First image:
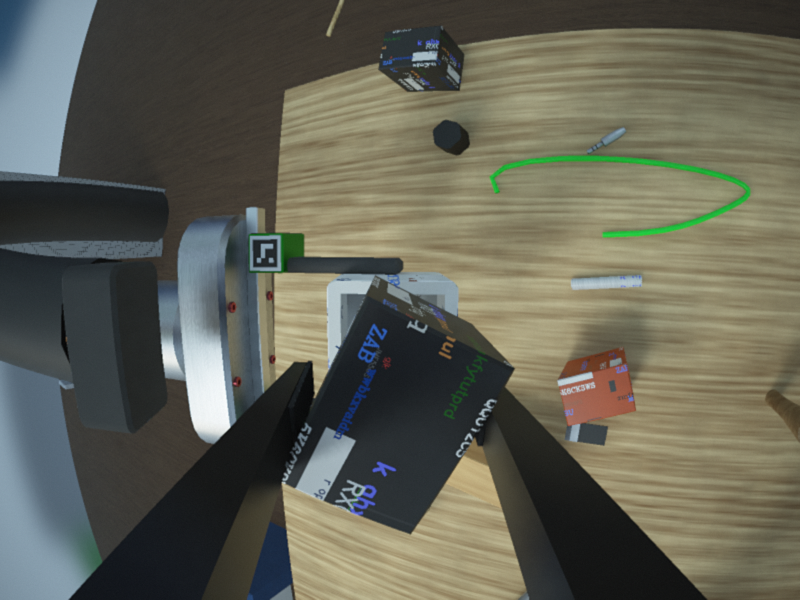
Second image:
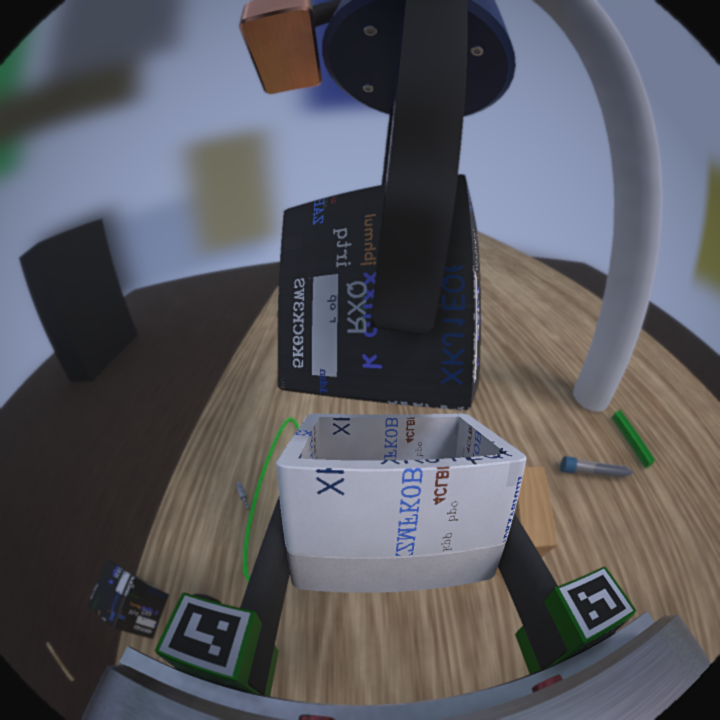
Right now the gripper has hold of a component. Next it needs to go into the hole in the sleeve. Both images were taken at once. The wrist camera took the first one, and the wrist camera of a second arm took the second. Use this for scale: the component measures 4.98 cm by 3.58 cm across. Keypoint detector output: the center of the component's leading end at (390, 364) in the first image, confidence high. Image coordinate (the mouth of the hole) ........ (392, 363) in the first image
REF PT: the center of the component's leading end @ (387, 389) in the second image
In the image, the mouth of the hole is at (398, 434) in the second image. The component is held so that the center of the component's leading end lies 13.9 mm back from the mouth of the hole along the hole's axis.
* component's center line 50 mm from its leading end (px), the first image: (390, 429)
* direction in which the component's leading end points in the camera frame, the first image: [-0.03, -0.14, 0.99]
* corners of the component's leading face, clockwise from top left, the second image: (282, 390), (343, 377), (475, 386), (466, 410)
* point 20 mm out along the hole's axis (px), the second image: (400, 367)
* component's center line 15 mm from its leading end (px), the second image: (388, 336)
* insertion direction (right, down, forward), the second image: [-0.01, 1.00, 0.07]
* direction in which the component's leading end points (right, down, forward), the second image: [-0.01, 1.00, 0.07]
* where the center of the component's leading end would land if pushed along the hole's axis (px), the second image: (385, 435)
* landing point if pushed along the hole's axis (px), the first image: (389, 353)
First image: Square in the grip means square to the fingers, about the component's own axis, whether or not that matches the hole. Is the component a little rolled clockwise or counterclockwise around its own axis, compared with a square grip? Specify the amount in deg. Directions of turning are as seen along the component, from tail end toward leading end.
clockwise, 26°
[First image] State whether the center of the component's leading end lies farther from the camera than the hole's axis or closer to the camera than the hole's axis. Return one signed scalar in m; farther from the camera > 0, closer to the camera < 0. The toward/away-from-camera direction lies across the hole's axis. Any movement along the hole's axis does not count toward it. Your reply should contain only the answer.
-0.004
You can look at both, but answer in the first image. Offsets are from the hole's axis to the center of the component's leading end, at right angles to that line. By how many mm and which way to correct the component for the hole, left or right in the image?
1 mm right
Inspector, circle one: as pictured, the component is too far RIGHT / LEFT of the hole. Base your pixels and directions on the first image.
Left
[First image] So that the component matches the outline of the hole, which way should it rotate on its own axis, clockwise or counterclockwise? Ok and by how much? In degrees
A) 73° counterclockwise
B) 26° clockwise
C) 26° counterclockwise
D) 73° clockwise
C
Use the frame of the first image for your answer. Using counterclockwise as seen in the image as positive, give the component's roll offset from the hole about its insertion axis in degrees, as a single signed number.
-26
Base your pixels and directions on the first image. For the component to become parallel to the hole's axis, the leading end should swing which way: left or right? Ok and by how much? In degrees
0°
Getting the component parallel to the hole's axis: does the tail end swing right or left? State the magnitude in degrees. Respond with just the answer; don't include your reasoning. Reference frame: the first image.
0°
